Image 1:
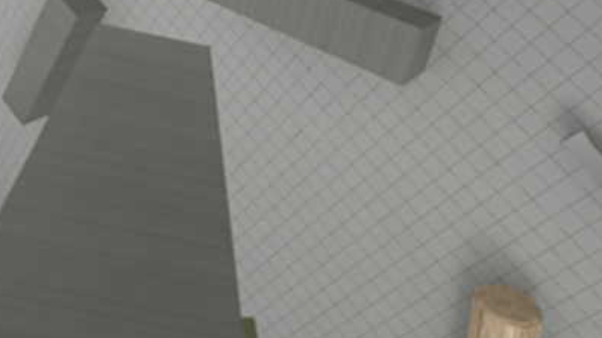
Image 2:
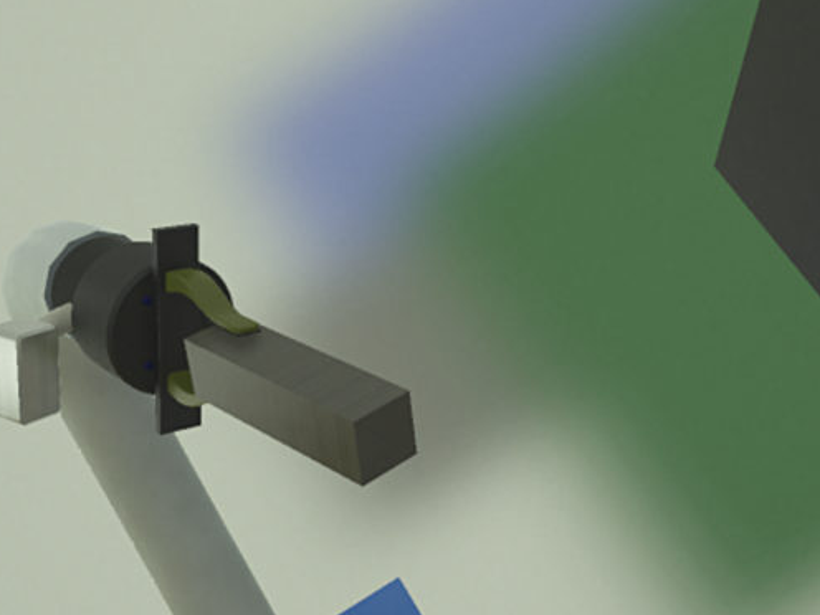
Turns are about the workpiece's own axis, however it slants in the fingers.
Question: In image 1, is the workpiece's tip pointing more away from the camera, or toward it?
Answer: Away

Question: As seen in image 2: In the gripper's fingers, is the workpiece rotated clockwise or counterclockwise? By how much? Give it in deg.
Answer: 12 deg counterclockwise

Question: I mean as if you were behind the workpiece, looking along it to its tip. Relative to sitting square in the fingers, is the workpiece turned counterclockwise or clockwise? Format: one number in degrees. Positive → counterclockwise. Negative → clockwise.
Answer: -12
